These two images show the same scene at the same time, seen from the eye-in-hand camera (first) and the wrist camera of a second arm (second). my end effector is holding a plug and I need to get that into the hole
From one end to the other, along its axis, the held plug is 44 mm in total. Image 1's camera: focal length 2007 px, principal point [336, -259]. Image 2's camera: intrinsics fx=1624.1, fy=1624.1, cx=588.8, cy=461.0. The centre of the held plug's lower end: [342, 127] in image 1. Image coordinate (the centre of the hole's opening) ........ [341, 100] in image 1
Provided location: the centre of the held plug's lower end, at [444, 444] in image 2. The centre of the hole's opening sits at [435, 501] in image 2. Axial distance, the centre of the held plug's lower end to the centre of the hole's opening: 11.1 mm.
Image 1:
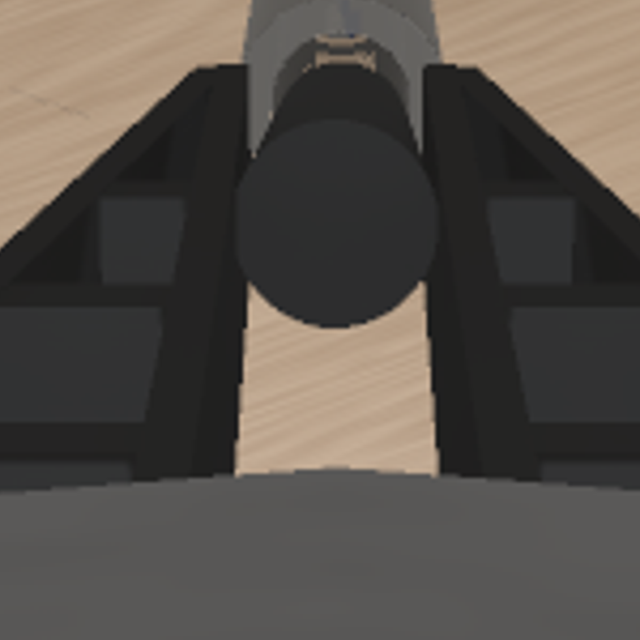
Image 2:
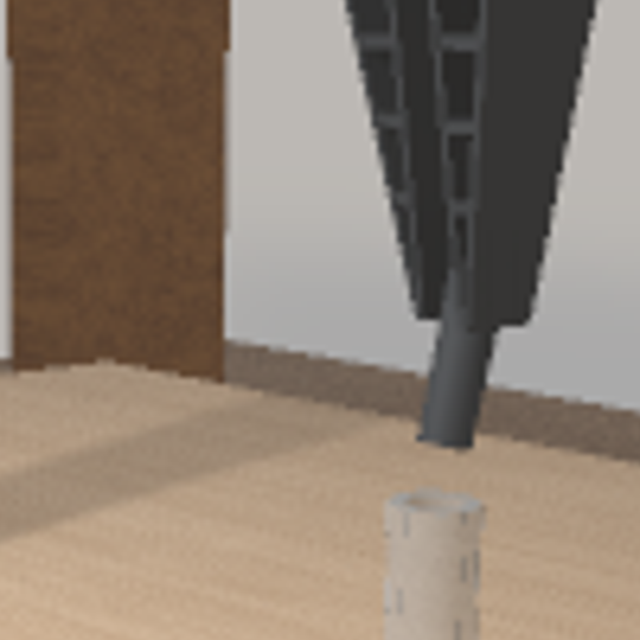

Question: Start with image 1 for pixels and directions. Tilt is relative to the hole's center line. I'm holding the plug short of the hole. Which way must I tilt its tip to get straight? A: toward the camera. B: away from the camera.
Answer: A
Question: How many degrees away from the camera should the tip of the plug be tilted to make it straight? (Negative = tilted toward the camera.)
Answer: -11°
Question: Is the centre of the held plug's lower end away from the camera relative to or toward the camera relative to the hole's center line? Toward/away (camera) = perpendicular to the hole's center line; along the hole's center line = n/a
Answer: Toward
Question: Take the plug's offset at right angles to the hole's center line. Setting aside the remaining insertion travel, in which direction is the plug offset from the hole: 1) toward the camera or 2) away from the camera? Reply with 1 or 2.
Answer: 1
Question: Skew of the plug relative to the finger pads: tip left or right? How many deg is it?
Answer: Right, 1°
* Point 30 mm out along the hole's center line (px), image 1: [340, 230]
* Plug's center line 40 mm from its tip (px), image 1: [335, 213]
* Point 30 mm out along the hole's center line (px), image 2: [443, 346]
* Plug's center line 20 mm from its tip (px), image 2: [465, 342]
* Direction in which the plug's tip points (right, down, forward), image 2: [-0.21, 0.97, 0.09]
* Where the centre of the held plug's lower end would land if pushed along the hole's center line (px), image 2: [441, 501]
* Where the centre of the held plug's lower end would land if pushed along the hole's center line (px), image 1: [342, 86]
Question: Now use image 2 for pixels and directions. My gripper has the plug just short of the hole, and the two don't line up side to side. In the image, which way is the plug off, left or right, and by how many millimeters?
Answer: Right, 1.0 mm
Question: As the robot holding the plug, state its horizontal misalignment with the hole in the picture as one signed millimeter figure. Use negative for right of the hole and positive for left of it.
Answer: -1.0 mm
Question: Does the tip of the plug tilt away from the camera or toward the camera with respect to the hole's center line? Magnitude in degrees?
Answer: Toward, 6°
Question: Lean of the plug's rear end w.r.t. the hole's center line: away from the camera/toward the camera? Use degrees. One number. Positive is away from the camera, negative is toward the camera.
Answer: 6
